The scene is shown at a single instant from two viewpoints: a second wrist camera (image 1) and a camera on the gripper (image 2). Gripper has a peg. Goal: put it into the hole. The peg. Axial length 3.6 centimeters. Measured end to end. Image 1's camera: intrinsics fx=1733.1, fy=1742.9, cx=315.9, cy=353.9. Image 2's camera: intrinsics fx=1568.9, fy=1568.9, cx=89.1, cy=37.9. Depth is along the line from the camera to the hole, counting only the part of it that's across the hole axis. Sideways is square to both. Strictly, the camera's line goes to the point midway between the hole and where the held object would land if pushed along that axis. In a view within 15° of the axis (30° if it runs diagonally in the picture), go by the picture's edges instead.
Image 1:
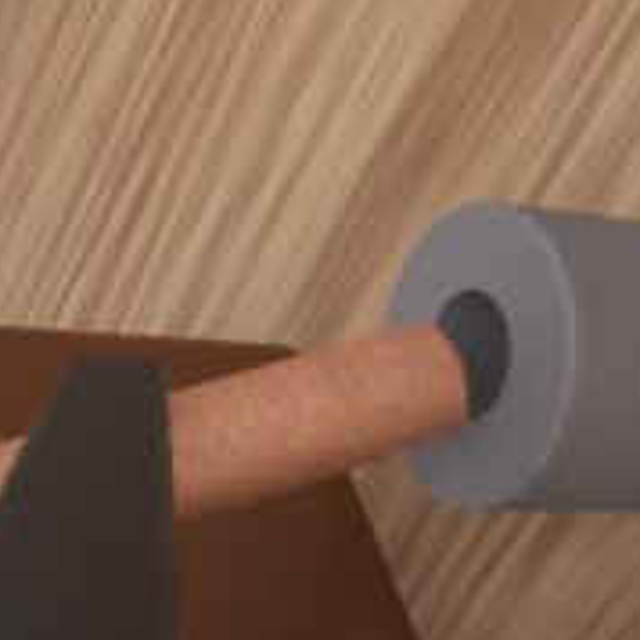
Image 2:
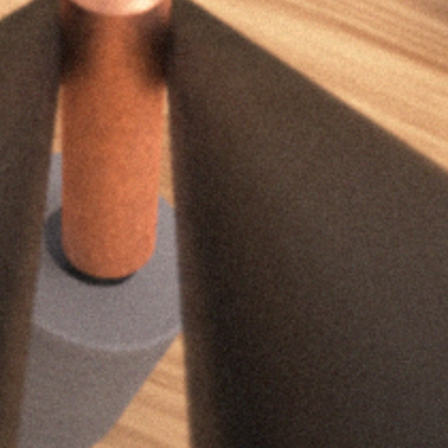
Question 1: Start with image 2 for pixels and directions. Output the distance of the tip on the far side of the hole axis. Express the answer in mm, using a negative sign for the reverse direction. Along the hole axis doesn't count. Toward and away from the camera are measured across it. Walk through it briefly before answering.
Image 2: tip at (108, 244), hole at (92, 244)
Image 1: tip at (444, 376), hole at (467, 355)
Let g be the gap along the axis, d the offset away from image 2's camera, and s the offset to the right in image 2
s ≈ 1.4 mm
In image 2 it looks 0.8 mm out along the axis: 0.69 g + 0.73 d = 0.8
In image 1 it looks 1.7 mm across the axis (down is positive): -0.81 d - 0.58 s = 1.7
Solving: g = 4.4 mm, d = -3.1 mm
Final answer: -3.1
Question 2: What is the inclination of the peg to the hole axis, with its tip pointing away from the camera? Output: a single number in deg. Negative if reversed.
10
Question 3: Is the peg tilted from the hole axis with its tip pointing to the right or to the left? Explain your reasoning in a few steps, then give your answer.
Tip at (108, 244)
30 mm back along its center line: (114, 24)
If it were straight, that would be at (237, 34)
The difference has a component of 109.1 px to the left
At about 11.96 px/mm, that's 109.1 / 11.96 = 9.1 mm
Its tail end leans asin(9.1 / 30) = 18° that way, so its tip points to the right
Final answer: right
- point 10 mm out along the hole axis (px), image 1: (363, 348)
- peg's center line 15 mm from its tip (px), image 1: (266, 431)
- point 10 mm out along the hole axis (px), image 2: (129, 182)
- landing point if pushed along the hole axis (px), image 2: (92, 271)
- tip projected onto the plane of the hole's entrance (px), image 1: (489, 378)
